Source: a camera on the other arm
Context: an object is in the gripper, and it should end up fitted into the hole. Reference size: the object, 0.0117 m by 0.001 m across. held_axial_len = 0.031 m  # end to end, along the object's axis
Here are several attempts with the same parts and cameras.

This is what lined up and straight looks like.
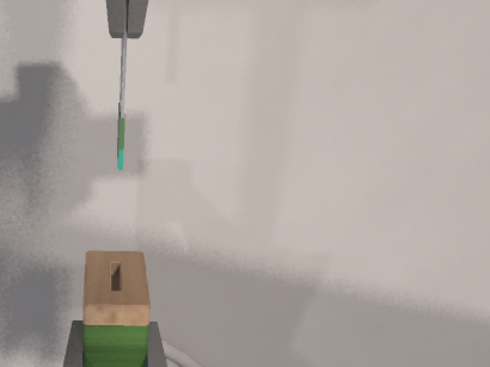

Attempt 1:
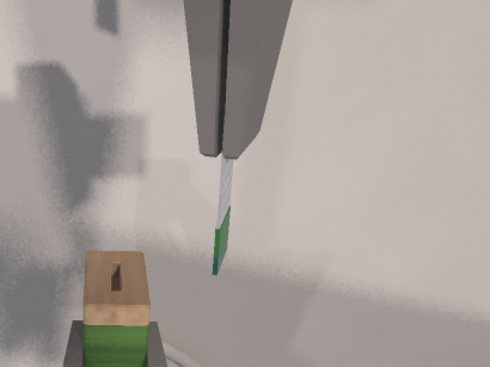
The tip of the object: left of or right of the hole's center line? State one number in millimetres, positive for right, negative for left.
22.0
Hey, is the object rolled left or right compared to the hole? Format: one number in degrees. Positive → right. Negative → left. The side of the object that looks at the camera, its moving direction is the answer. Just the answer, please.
-20
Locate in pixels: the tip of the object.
(220, 261)

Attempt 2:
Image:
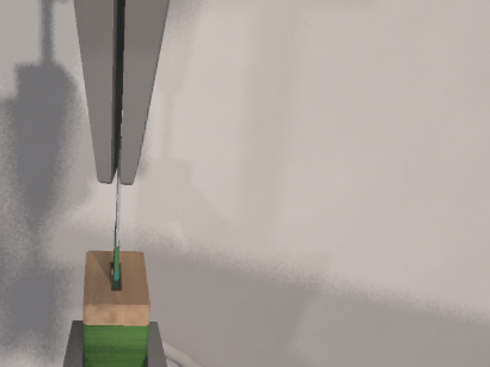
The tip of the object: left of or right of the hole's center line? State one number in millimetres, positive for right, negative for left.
0.0
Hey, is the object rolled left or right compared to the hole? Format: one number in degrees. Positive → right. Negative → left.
0
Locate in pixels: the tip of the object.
(115, 274)

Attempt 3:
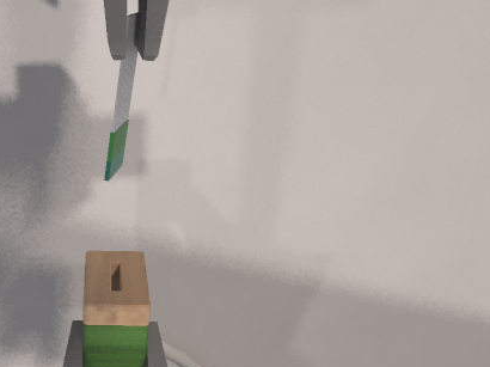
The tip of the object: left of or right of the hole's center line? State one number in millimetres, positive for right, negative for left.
-1.2
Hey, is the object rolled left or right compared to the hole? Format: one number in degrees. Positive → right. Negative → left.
-16
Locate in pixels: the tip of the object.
(113, 172)

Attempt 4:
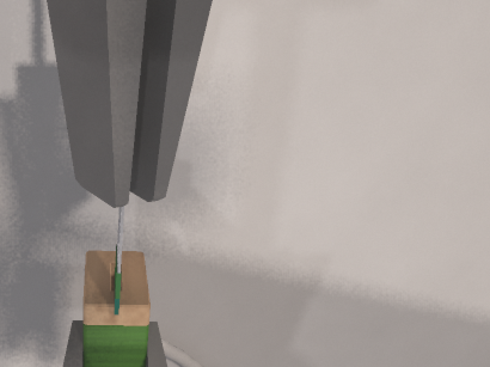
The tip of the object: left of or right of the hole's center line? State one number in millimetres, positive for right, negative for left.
0.3
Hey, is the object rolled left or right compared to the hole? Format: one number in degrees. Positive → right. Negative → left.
-1
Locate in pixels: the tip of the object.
(116, 298)

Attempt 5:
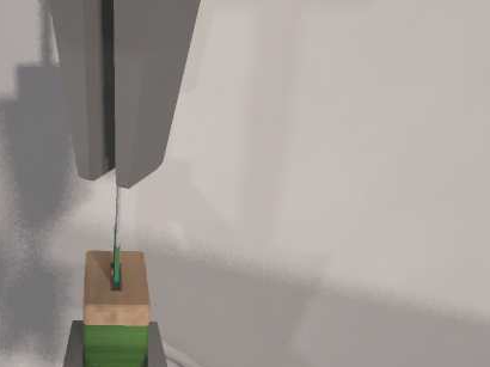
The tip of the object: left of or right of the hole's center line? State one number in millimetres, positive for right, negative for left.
0.0
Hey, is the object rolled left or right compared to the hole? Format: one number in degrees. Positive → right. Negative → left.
0
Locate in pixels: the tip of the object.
(115, 275)

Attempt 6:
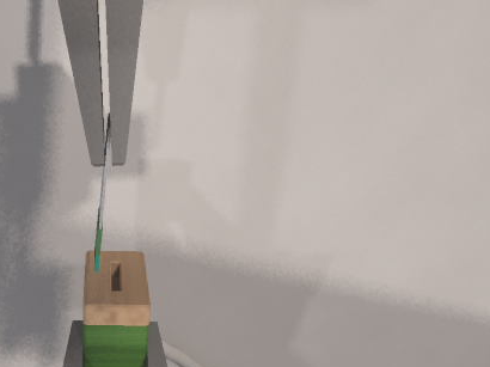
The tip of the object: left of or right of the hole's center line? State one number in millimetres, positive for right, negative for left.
-4.5
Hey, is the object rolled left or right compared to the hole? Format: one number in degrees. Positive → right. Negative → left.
0
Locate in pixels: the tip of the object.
(96, 259)

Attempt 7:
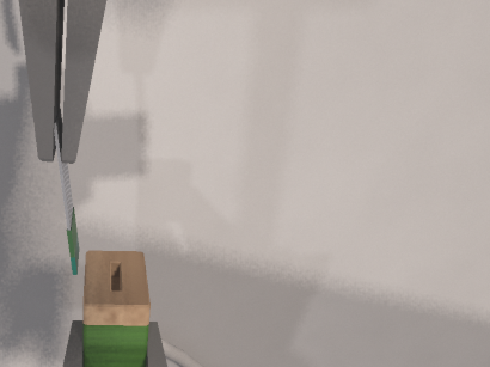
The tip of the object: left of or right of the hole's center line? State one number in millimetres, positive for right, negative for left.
-8.7
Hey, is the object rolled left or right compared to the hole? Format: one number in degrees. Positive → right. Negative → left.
0
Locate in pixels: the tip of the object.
(76, 261)
